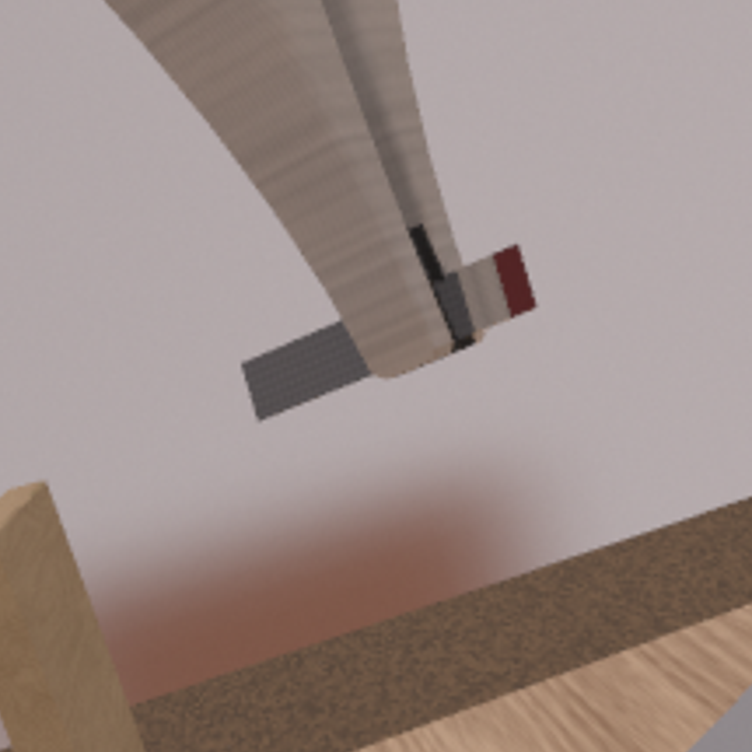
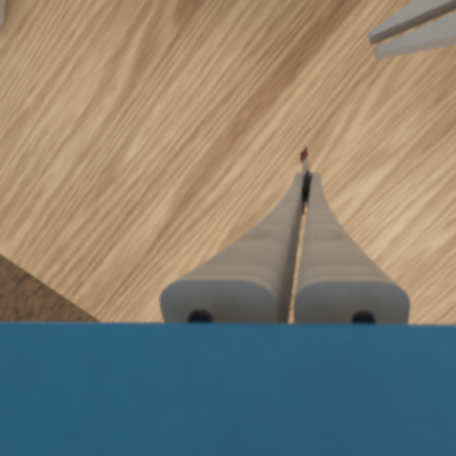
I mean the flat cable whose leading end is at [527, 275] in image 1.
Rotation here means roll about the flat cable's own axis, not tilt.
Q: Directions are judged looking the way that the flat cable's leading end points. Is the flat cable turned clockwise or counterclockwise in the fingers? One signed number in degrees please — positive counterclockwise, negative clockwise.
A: 13
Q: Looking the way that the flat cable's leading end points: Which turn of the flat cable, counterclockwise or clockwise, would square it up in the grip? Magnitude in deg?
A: Clockwise, 13 degrees
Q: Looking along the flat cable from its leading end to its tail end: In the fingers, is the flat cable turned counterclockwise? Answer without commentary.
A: No
